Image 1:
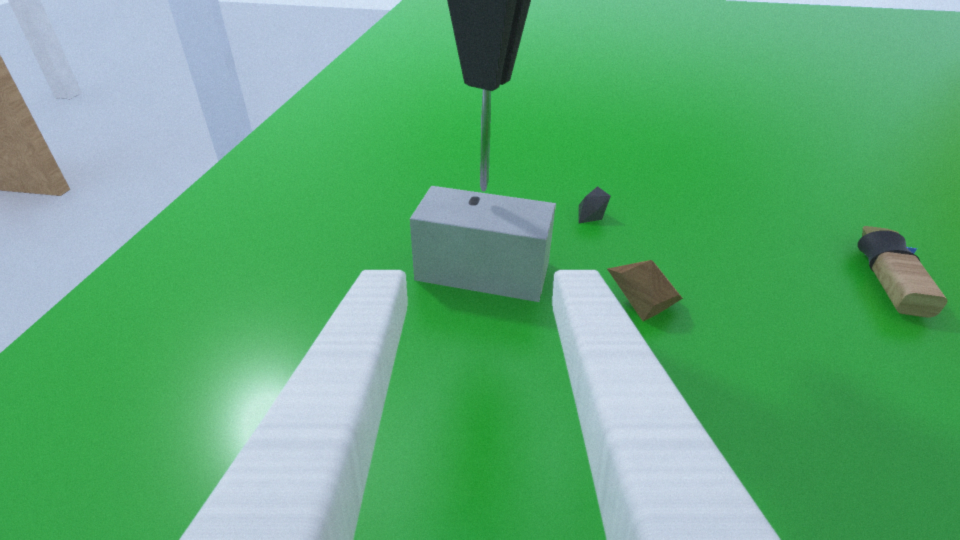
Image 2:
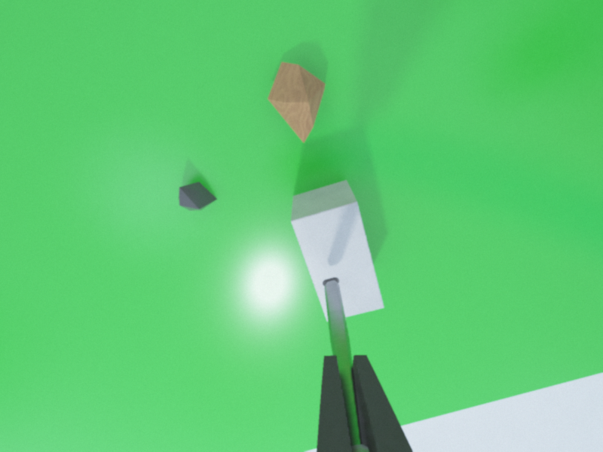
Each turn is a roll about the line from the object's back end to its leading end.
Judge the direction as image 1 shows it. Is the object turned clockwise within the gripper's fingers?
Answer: No
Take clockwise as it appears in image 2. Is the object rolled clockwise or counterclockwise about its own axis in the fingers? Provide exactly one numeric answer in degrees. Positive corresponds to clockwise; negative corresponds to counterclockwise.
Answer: -16
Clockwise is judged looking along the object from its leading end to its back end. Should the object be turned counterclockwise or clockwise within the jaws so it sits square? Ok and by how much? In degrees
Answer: Counterclockwise, 16 degrees
